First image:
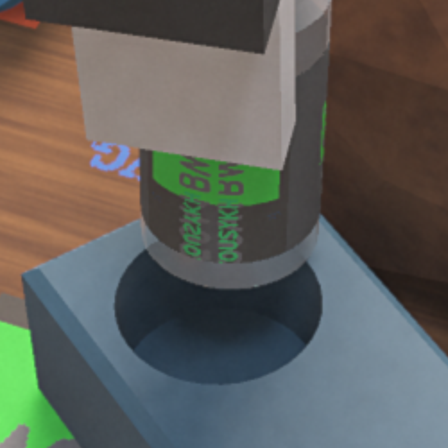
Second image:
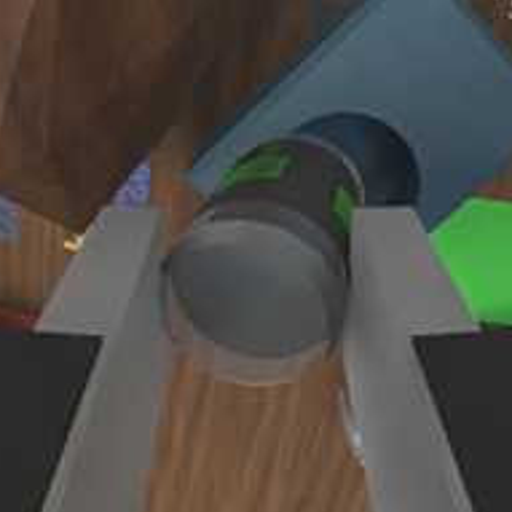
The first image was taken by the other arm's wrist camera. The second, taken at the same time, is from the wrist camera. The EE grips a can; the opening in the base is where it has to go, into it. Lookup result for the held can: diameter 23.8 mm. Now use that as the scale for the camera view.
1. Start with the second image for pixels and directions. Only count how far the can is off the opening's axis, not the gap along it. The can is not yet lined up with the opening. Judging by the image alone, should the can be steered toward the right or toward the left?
Toward the right

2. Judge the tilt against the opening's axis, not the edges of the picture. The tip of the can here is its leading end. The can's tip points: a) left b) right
b

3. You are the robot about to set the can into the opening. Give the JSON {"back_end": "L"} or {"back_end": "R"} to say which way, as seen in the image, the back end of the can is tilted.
{"back_end": "L"}

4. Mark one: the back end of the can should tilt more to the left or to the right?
right
